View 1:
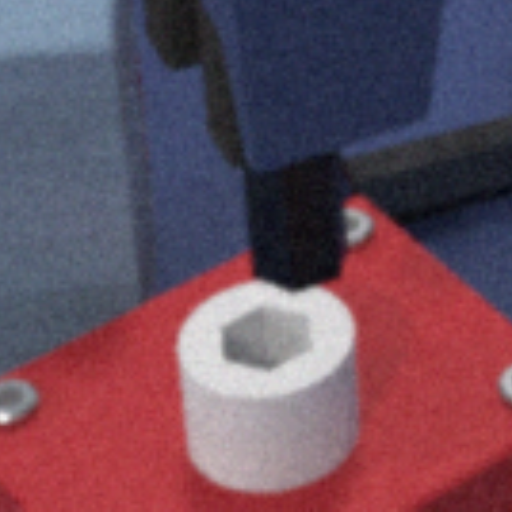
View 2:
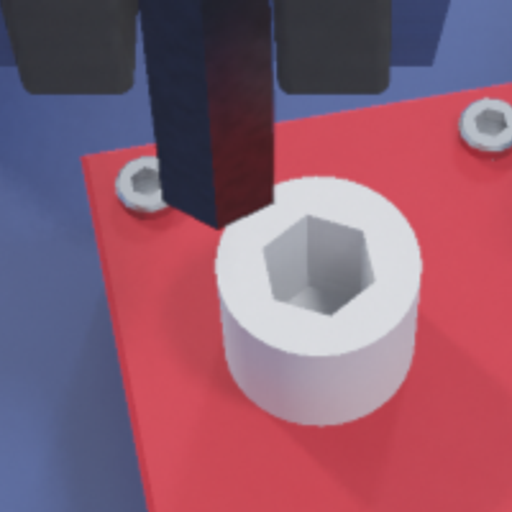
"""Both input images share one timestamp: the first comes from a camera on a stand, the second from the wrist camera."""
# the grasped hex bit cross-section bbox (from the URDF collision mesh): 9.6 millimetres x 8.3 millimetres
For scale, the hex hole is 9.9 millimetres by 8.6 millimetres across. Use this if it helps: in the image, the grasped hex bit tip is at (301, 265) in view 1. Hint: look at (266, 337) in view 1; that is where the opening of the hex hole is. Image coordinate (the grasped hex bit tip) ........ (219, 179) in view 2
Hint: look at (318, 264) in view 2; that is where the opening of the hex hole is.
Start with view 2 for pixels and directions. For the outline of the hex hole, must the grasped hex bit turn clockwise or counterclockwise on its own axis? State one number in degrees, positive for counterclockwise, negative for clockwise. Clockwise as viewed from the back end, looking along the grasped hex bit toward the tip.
12
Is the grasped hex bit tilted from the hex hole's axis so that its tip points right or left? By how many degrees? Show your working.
Tip at (219, 179)
10 mm back along its center line: (213, 96)
If it were straight, that would be at (211, 96)
The difference has a component of 2.2 px right
At about 14.46 px/mm, that's 2.2 / 14.46 = 0.2 mm
Its back end leans asin(0.2 / 10) = 1° that way, so its tip points left
=> left, 1 degree
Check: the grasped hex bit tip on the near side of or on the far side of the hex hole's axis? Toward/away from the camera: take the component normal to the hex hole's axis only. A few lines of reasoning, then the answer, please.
View 2: tip at (219, 179), hex hole at (318, 264)
View 1: tip at (301, 265), hex hole at (266, 337)
Let g be the gap along the axis, d the offset away from view 2's camera, and s the offset to the right in view 2
s ≈ -7.4 mm
In view 2 it looks 6.2 mm out along the axis: 0.52 g + 0.85 d + 0.04 s = 6.2
In view 1 it looks 6.3 mm out along the axis: 0.75 g - 0.25 d + 0.62 s = 6.3
Solving: g = 14.2 mm, d = -1.0 mm
=> near side
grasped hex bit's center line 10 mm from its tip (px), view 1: (293, 183)
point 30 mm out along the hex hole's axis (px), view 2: (317, 24)
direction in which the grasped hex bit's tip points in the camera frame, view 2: [-0.03, 0.33, 0.94]
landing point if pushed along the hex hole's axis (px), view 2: (229, 280)
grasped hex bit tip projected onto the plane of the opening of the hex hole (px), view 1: (309, 377)
